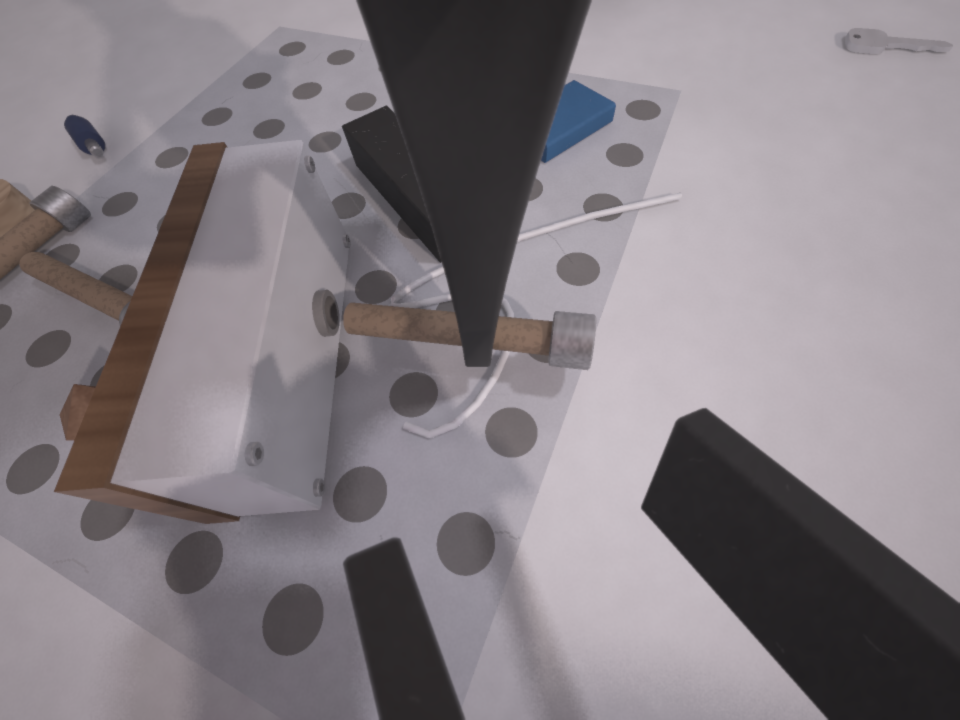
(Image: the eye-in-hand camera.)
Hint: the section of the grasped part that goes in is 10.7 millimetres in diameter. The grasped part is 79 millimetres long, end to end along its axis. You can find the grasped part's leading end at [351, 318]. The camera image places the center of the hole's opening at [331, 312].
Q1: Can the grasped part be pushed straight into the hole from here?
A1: No. Tilt the grasped part's back end 10° up in the image and 11° farther from the camera, pivoting on its leading end. Shift the grasped part 0.0025 m up in the image and 0.0032 m farther from the camera. Then push it straight in.
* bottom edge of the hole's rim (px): [333, 329]
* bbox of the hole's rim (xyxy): [324, 295, 337, 329]
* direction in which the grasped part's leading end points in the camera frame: [-0.98, -0.11, 0.18]
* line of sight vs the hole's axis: 70°
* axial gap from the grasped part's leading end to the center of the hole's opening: 0.0076 m
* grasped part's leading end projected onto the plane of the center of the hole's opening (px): [329, 320]
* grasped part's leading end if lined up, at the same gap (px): [353, 310]
